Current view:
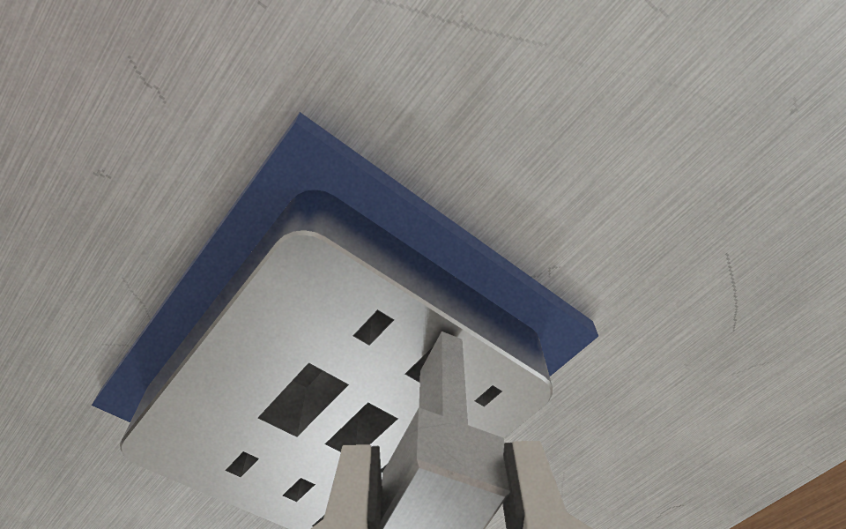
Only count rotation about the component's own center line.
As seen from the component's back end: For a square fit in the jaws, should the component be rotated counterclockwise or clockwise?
counterclockwise

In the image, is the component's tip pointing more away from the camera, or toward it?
away

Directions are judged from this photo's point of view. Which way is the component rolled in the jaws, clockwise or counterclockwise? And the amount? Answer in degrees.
clockwise, 24°

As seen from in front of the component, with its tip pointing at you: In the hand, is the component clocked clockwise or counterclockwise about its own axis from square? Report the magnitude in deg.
counterclockwise, 24°

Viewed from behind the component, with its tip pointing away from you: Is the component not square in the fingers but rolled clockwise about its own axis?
yes
